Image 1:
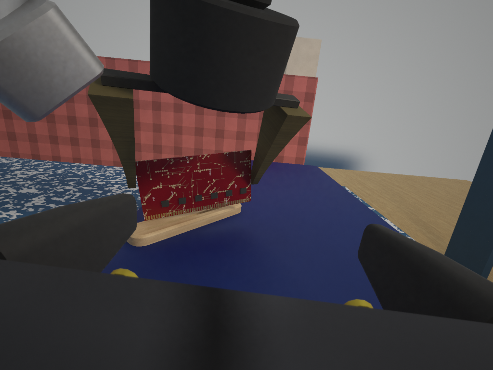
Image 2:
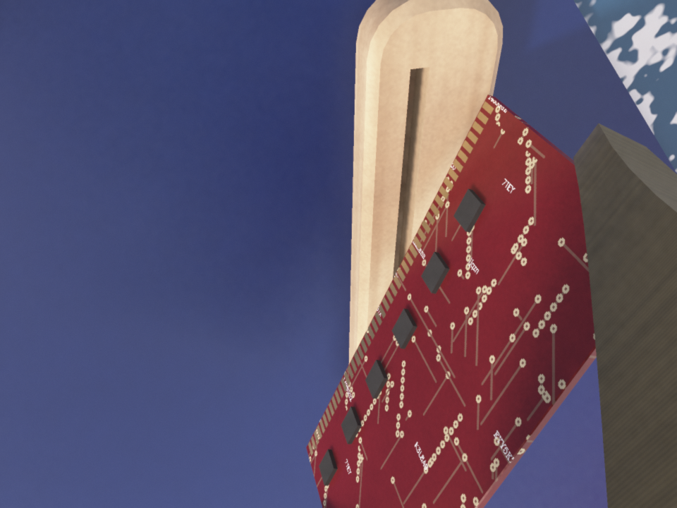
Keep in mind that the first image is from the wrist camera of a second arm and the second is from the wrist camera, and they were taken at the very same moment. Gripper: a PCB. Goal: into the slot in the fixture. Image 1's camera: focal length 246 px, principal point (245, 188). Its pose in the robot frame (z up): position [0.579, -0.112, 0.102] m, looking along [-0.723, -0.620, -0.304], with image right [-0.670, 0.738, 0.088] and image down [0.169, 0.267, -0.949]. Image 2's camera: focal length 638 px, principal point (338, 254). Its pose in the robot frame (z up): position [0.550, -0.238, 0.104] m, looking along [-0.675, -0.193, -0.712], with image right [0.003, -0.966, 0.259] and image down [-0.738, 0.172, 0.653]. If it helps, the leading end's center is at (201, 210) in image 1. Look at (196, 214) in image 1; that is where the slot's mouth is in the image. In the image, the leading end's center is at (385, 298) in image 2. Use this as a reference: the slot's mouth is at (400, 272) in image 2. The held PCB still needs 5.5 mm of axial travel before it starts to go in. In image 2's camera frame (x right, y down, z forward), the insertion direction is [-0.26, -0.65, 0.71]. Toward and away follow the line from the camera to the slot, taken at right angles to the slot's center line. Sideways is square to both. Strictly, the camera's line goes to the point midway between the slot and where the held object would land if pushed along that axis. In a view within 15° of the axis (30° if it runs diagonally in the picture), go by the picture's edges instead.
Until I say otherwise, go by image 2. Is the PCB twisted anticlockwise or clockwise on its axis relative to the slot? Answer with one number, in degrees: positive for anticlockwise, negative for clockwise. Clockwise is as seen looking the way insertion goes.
-24

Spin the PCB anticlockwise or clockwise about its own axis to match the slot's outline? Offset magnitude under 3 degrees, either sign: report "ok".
Anticlockwise

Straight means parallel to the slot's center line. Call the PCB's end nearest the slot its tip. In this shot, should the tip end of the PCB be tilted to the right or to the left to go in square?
It should be tilted to the right.

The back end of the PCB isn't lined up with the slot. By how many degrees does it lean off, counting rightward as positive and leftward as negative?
+2°

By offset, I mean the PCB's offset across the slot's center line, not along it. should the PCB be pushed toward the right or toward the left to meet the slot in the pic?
toward the right

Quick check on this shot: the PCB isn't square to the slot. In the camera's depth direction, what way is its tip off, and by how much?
Away from the camera, 7°

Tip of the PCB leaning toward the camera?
No

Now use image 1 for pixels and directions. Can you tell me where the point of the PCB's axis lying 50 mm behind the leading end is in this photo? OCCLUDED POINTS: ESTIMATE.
(197, 155)

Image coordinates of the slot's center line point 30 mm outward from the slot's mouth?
(197, 182)

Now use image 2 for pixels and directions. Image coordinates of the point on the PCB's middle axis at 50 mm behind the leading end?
(486, 495)

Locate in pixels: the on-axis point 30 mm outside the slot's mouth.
(452, 378)

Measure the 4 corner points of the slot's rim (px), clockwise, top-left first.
(410, 73), (429, 70), (394, 396), (382, 399)

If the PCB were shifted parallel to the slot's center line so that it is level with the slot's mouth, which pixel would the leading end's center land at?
(378, 281)

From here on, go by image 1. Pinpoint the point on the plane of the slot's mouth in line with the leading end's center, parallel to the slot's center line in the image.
(201, 215)
